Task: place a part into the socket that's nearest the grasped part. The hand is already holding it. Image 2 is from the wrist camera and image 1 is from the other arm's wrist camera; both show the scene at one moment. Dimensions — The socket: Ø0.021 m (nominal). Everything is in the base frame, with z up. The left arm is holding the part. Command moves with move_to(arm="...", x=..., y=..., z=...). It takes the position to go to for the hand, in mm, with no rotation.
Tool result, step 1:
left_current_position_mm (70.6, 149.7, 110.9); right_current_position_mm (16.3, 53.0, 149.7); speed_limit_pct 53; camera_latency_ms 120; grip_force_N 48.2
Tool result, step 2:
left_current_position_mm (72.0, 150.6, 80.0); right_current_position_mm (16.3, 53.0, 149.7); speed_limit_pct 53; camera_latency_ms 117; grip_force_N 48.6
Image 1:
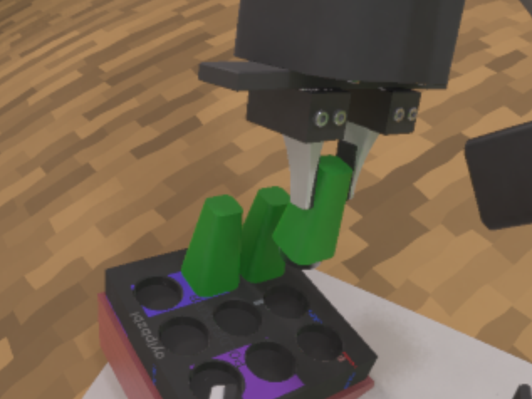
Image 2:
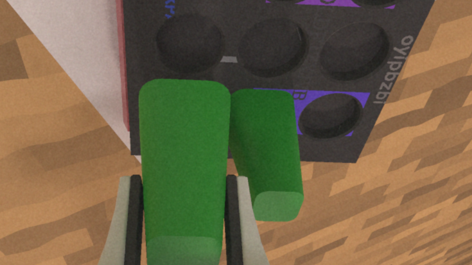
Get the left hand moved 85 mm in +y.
move_to(arm="left", x=72.0, y=235.6, z=80.0)
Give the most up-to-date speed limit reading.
53%
